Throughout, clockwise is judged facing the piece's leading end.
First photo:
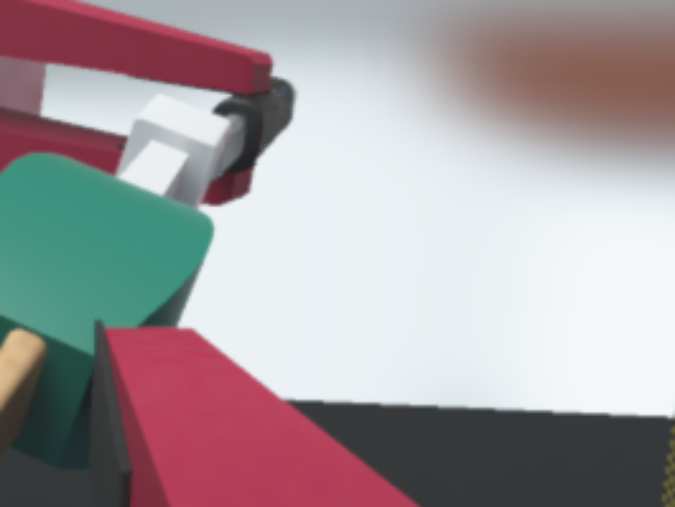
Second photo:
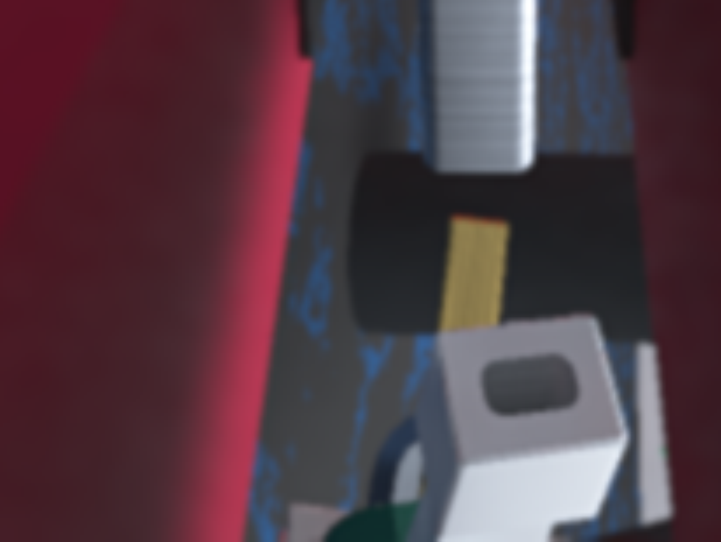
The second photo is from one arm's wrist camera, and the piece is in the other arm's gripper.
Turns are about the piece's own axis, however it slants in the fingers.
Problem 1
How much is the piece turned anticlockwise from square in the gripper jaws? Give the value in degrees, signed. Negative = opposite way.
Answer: 15
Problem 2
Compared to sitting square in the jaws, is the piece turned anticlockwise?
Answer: yes
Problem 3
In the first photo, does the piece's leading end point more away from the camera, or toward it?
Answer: away
